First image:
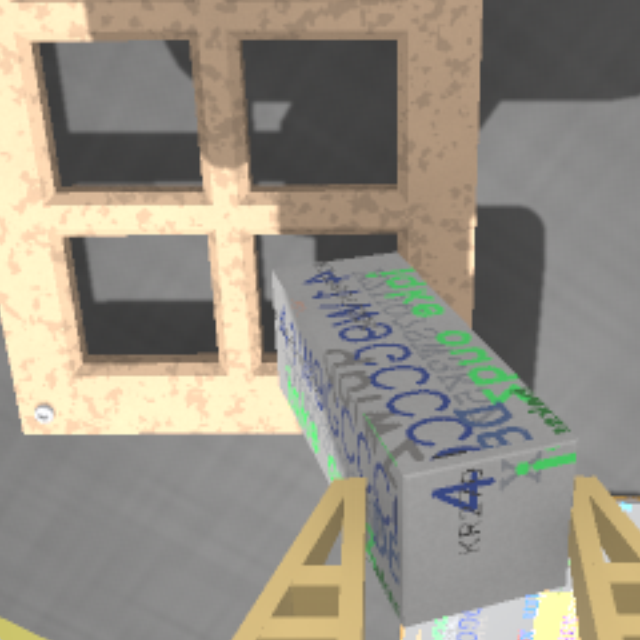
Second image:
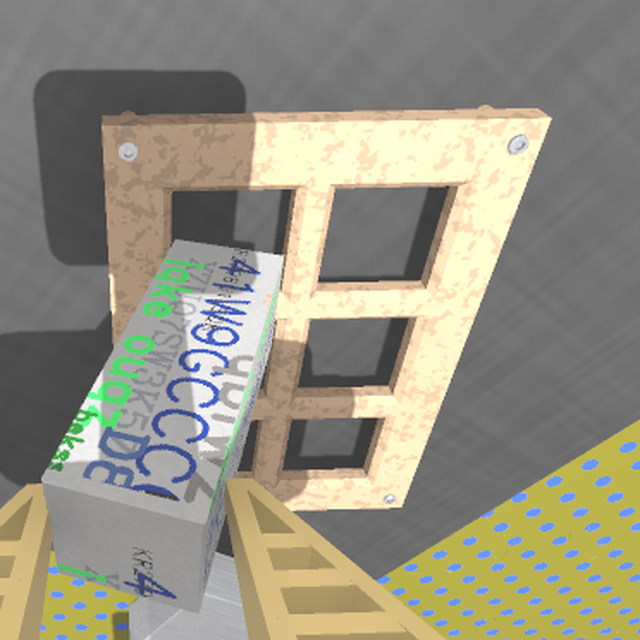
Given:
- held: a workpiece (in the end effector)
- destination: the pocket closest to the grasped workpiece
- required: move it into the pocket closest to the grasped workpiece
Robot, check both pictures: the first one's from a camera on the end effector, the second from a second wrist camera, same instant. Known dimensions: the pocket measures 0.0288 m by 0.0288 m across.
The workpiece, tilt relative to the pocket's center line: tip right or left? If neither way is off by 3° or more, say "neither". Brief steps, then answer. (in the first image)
Tip at (336, 318)
50 mm back along its center line: (434, 455)
If it were straight, that would be at (320, 470)
The difference has a component of 112.0 px right
At about 6.87 px/mm, that's 112.0 / 6.87 = 16.3 mm
Its tail end leans asin(16.3 / 50) = 19° that way, so its tip points left
So: Left

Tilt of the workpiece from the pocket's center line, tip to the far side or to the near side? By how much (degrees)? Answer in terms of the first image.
Far side, 3°

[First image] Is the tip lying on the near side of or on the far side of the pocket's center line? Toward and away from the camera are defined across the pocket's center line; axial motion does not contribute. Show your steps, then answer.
The first image: tip at (336, 318), pocket at (327, 304)
The second image: tip at (225, 292), pocket at (230, 249)
Let g be the gap along the axis, d the offset away from the first image's camera, and s the offset to the right in the first image
s ≈ 2.2 mm
In the first image it looks 2.4 mm out along the axis: 0.43 g + 0.9 d - 0.01 s = 2.4
In the second image it looks 9.1 mm out along the axis: 0.53 g - 0.78 d - 0.35 s = 9.1
Solving: g = 13.3 mm, d = -3.6 mm
So: Near side

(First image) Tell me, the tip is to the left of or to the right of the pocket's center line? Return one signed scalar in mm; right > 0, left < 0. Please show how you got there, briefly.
Tip at (336, 318), pocket at (327, 304)
Gap along the axis ≈ 13.4 mm
Pushed straight in, it lands at (340, 289)
Its miss has a component of 11.0 px right
Scale that way ≈ 4.97 px/mm
Offset = 11.0 / 4.97 = 2.2 mm
So: 2.2
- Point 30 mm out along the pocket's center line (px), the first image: (317, 376)
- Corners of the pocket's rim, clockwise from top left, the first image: (251, 238), (397, 237), (398, 366), (260, 367)
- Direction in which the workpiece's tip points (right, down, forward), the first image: [-0.34, -0.40, 0.85]
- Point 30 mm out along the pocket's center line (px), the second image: (249, 324)
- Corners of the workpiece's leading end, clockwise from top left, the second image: (175, 238), (284, 255), (271, 342), (173, 324)
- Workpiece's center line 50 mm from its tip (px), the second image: (162, 452)
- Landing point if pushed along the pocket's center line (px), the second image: (218, 261)

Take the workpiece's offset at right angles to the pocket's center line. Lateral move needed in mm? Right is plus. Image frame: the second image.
3.5 mm
